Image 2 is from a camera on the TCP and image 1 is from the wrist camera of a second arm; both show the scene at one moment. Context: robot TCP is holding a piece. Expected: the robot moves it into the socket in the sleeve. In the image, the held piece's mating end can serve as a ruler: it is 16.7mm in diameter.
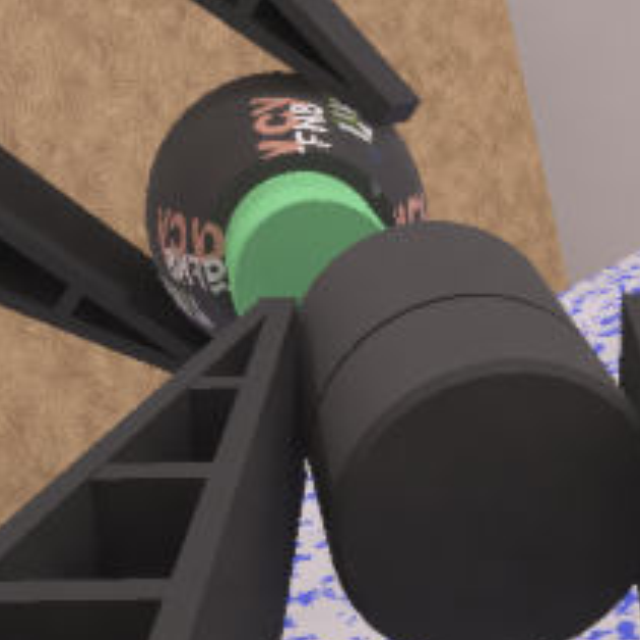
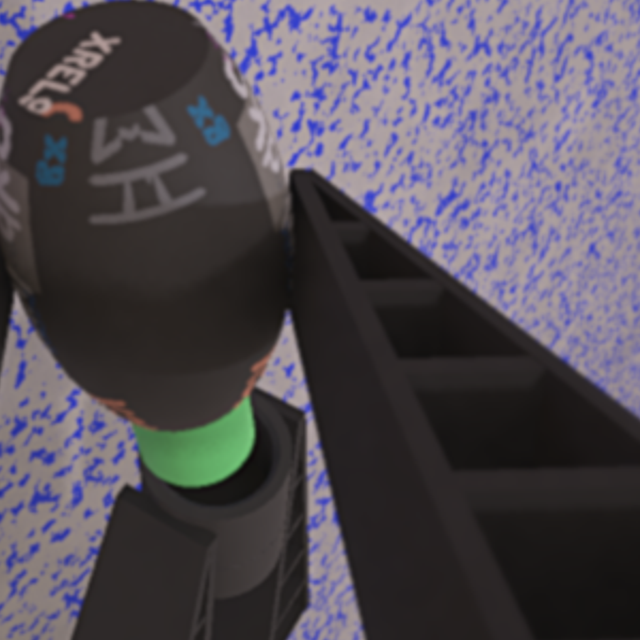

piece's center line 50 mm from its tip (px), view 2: (136, 180)

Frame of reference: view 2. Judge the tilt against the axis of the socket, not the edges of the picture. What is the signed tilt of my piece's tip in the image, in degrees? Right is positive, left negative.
7°

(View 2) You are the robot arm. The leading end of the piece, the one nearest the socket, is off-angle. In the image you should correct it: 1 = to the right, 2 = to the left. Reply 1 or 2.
2
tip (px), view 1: (317, 281)

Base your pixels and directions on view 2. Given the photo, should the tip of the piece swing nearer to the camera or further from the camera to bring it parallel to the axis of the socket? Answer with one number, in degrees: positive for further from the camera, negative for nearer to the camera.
5

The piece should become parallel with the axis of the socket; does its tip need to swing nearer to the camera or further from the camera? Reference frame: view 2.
further
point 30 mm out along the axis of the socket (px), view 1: (376, 243)
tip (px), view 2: (196, 438)
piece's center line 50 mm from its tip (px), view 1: (280, 201)
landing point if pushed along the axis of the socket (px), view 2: (197, 490)
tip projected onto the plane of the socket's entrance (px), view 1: (338, 345)
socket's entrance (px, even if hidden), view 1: (426, 353)

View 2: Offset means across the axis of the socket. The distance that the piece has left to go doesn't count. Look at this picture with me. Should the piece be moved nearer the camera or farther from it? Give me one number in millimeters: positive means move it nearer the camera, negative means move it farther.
-7 mm

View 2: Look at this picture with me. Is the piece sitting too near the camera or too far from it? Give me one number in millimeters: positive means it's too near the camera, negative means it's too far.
+7 mm
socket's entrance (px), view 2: (214, 448)

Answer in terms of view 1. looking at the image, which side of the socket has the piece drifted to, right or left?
left

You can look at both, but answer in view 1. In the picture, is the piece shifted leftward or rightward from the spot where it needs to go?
It's shifted leftward.

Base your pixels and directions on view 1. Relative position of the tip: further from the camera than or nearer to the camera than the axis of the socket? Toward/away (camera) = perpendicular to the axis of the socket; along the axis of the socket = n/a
nearer

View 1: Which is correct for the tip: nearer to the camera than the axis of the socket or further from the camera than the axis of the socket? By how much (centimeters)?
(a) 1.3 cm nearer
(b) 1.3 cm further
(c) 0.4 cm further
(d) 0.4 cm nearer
d
